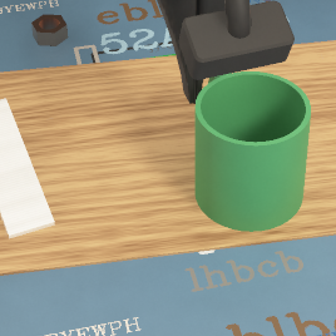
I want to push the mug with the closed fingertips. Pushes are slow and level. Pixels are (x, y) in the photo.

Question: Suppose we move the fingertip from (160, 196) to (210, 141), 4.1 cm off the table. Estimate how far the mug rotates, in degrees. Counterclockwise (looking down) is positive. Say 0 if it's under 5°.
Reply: -15
